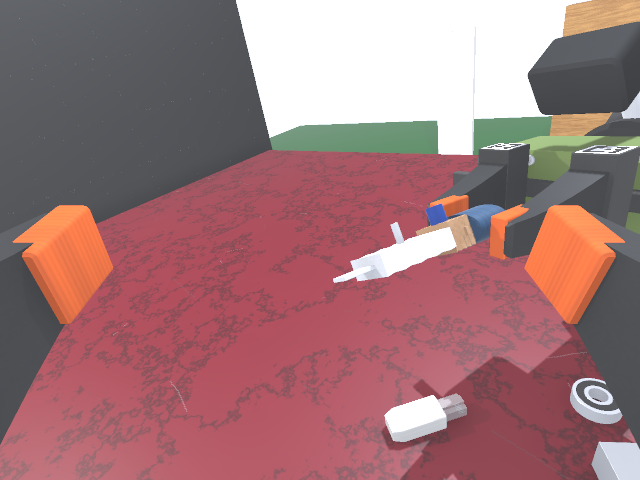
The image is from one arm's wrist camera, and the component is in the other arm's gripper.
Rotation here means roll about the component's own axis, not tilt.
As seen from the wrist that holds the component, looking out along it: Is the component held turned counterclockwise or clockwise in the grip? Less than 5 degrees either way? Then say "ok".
clockwise
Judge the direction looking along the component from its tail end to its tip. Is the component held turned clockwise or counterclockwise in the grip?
clockwise
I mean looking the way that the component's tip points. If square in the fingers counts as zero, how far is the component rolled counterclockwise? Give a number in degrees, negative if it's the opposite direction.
-25
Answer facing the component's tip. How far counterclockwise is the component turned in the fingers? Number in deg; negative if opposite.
25
